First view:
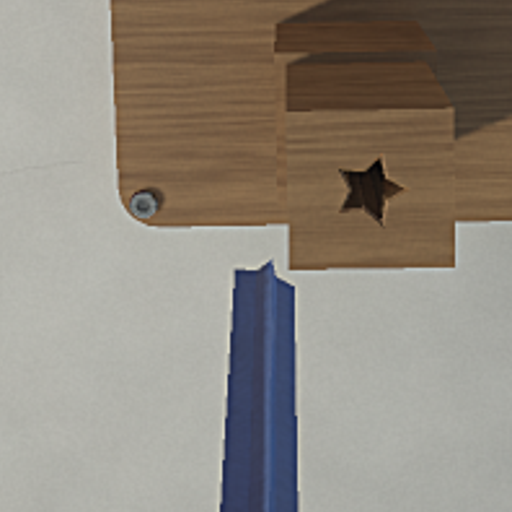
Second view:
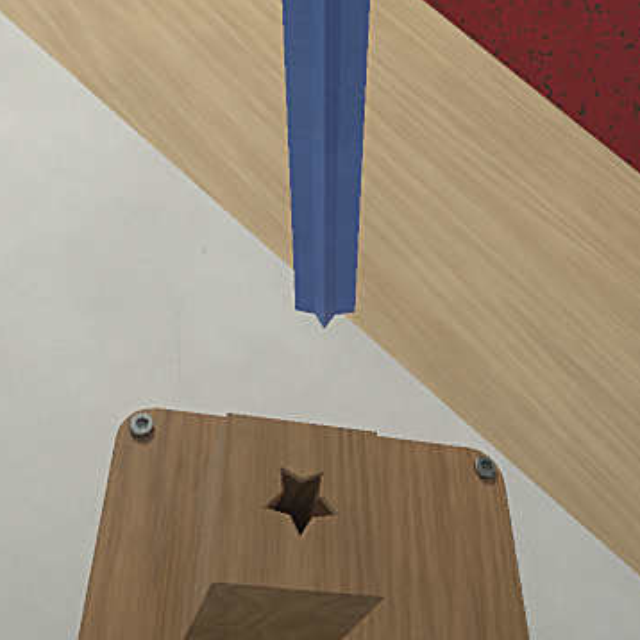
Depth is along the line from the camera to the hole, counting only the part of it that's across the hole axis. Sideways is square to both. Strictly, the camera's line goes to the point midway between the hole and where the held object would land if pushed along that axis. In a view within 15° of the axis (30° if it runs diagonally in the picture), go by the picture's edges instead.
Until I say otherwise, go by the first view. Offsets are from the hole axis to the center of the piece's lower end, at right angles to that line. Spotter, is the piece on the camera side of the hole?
No

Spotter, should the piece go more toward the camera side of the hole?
Yes

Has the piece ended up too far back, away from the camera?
Yes

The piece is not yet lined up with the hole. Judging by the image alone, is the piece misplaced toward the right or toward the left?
Toward the left

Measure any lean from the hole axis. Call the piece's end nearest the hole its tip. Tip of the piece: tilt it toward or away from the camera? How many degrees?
Away, 15°
